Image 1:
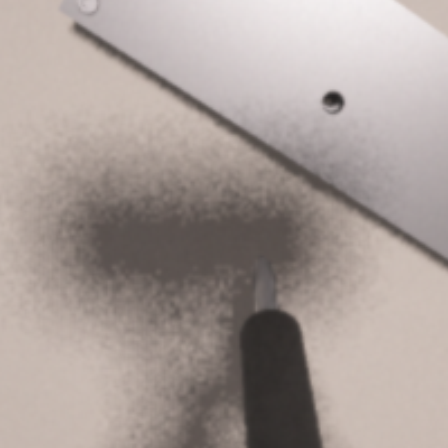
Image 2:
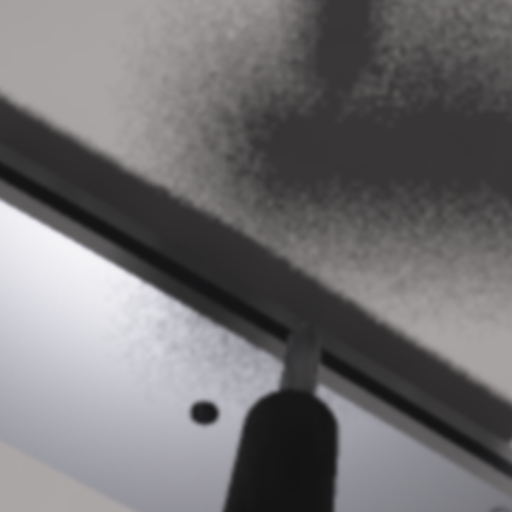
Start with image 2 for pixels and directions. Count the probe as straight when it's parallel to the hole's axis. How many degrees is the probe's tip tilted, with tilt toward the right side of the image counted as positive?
5°

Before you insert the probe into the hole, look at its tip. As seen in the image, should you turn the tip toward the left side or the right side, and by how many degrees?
The left side, 5 degrees

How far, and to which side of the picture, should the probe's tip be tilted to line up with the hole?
5° to the left

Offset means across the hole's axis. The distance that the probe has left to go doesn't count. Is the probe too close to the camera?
Yes.

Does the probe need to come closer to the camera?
No.

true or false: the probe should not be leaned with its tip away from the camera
true

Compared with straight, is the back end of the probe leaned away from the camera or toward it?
Toward the camera

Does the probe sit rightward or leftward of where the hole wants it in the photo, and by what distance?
Rightward, 17.0 mm

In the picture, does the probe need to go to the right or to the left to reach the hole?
It needs to go to the left.
